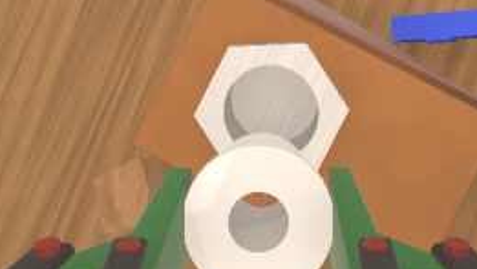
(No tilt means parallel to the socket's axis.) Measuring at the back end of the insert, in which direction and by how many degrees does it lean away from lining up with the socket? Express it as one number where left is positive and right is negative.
-4°
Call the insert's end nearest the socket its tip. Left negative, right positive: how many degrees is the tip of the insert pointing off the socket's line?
-4°
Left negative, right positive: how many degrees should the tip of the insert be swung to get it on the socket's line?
4°
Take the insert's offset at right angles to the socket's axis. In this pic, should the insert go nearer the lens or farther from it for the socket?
Nearer
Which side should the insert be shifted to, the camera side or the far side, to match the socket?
The camera side, 10.6 mm.
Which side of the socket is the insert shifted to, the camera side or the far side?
The far side, 10.6 mm.
